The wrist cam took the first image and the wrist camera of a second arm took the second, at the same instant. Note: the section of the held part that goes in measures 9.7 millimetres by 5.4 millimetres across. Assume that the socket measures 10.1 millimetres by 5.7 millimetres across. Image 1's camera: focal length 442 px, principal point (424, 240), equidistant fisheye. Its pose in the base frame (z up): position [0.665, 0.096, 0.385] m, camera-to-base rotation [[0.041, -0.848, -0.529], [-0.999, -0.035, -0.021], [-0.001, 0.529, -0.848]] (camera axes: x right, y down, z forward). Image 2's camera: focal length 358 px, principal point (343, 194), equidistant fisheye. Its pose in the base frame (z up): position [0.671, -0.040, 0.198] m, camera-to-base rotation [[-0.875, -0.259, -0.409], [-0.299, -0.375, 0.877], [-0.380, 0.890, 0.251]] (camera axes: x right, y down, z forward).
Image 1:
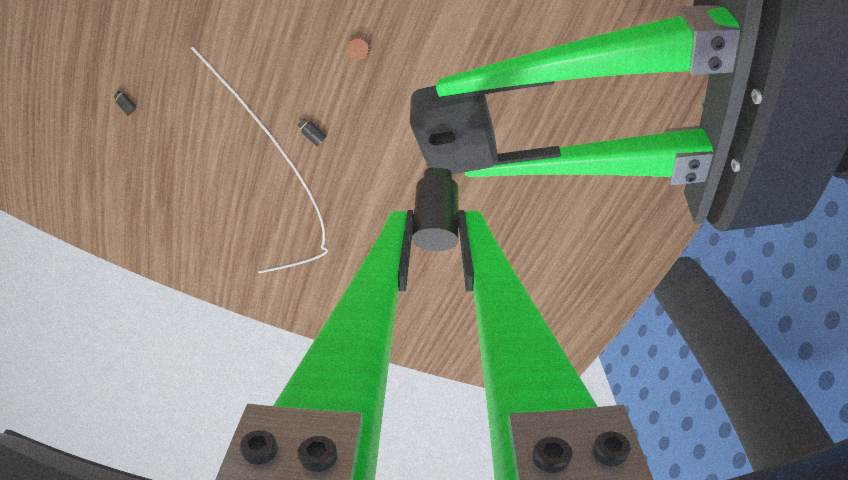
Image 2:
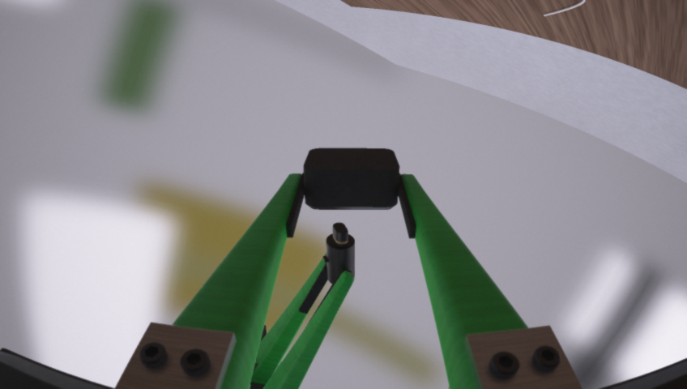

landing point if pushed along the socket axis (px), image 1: (437, 139)
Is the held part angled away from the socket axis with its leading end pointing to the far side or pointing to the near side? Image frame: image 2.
near side
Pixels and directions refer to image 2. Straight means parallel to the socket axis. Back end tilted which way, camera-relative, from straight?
Away from the camera.
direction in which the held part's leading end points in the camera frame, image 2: [-0.01, -0.90, -0.43]
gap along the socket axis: 16.7 mm
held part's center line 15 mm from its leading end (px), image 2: (340, 256)
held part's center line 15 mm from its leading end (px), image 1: (436, 208)
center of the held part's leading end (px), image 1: (438, 173)
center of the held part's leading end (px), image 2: (340, 227)
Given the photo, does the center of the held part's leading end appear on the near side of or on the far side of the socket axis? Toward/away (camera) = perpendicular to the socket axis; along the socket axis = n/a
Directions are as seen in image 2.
far side
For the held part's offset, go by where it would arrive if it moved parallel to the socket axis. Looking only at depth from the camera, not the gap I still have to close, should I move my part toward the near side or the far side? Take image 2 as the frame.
Toward the near side.
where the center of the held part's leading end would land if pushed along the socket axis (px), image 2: (339, 191)
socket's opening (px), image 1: (442, 138)
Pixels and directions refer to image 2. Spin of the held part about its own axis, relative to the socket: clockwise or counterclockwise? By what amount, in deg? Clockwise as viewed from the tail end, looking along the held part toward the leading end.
clockwise, 18.8°
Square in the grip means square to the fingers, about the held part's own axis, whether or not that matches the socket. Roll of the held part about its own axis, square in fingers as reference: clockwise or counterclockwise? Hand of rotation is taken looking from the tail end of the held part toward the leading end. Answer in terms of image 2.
clockwise
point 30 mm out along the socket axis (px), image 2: (340, 255)
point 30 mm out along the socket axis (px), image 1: (442, 202)
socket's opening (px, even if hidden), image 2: (339, 192)
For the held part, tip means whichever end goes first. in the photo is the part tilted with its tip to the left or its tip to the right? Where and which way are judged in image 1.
right
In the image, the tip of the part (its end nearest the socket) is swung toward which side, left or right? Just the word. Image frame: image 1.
right
